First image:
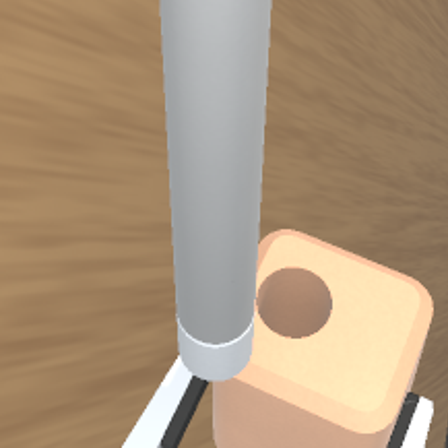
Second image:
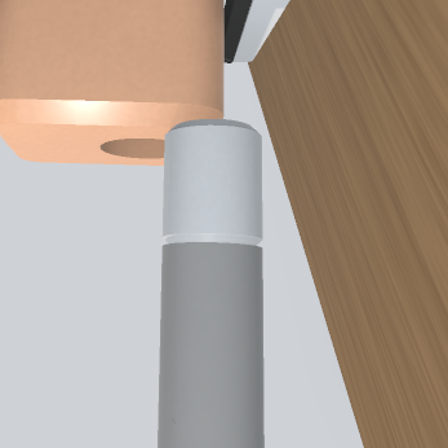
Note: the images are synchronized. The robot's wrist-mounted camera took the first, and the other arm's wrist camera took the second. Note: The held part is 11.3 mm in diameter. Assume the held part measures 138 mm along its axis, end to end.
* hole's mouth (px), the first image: (294, 301)
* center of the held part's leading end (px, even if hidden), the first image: (215, 347)
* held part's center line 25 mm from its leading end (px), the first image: (215, 269)
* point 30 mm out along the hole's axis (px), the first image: (304, 203)
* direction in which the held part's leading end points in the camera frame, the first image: [-0.01, 0.67, 0.74]
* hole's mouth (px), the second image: (144, 149)
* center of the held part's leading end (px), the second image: (212, 129)
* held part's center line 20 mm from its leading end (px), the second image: (211, 303)
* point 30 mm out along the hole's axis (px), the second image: (138, 384)
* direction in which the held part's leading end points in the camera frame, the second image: [0.03, -0.97, 0.24]
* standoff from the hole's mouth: 0.2 mm
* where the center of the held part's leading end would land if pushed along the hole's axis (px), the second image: (212, 127)
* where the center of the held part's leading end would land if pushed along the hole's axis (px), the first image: (215, 348)
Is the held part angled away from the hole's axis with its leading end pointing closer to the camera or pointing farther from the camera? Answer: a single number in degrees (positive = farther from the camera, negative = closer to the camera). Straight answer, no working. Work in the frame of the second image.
0
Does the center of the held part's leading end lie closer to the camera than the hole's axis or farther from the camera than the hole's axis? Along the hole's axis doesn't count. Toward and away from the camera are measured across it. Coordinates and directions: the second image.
closer
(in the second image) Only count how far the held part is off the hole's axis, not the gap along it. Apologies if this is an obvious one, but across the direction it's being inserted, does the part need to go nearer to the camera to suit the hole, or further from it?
further
